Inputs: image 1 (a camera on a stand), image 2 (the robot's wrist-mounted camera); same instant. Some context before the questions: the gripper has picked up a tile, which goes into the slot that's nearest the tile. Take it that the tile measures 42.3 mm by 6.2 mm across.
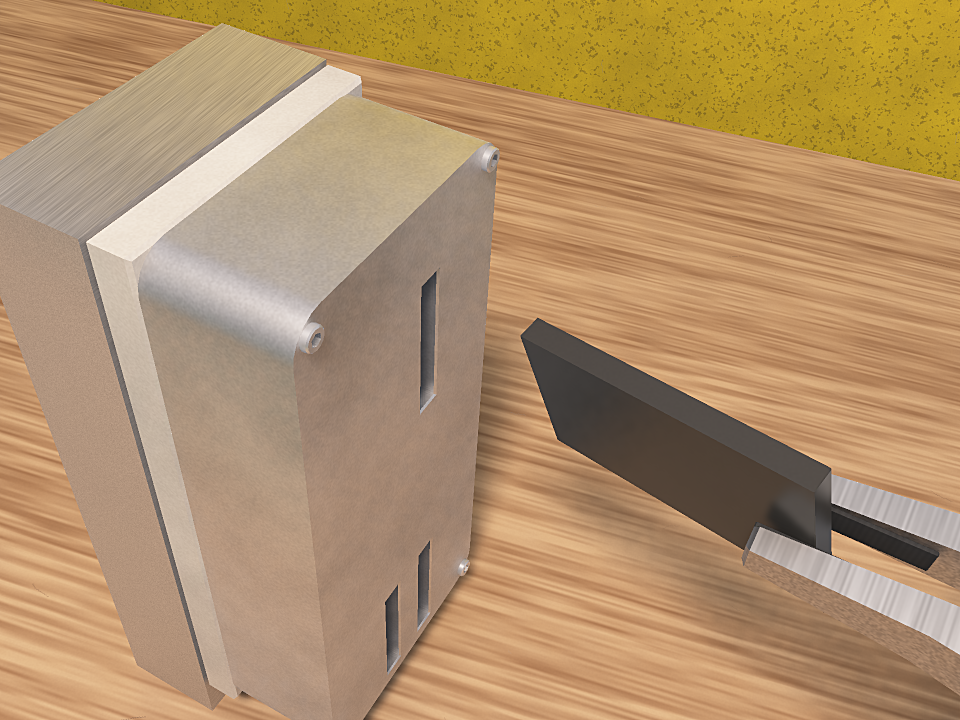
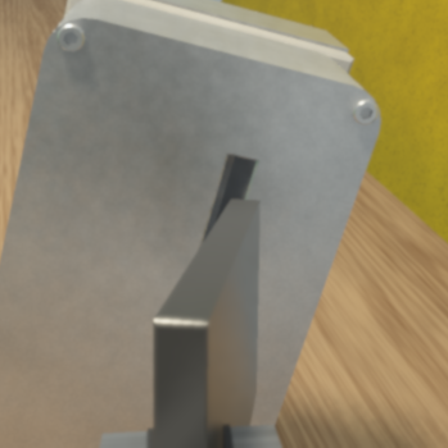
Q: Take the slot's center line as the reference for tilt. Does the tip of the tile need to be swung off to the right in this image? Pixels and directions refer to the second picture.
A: No.
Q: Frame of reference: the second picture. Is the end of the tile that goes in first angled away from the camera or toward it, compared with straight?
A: away
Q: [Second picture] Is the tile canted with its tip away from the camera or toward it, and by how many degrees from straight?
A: Tip away from the camera, 15°
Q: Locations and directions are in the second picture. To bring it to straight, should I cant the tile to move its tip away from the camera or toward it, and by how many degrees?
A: Tip toward the camera, 15°
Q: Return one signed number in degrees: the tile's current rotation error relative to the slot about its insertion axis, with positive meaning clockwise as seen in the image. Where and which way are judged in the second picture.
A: -15
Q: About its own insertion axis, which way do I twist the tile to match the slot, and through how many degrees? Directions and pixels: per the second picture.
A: Clockwise, through 15 degrees.
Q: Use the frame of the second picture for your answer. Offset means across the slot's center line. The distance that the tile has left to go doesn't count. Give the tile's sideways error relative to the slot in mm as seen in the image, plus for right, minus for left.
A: +3 mm
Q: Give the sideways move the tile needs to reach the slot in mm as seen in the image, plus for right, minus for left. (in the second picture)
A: -3 mm
